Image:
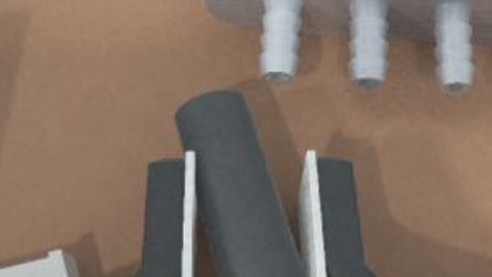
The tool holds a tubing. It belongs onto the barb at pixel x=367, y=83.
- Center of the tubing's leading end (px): [209, 108]
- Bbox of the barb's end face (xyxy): [351, 77, 383, 89]
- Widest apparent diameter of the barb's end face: 32 px
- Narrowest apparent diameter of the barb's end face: 12 px
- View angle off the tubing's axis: 63°
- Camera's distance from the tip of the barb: 11.2 cm
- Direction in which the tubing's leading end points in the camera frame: [-0.26, -0.75, 0.60]
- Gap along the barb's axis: 5 mm
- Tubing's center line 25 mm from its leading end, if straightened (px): [190, 267]
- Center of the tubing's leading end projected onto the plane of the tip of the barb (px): [213, 81]
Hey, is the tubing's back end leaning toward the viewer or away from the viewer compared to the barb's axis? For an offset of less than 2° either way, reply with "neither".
Toward
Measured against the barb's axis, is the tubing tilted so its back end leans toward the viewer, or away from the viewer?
Toward
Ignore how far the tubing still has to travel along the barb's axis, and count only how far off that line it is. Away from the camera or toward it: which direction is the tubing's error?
Away from the camera.
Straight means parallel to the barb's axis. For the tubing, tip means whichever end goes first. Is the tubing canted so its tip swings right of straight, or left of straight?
Left
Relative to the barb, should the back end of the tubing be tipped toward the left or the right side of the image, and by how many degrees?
Toward the left side, 22 degrees
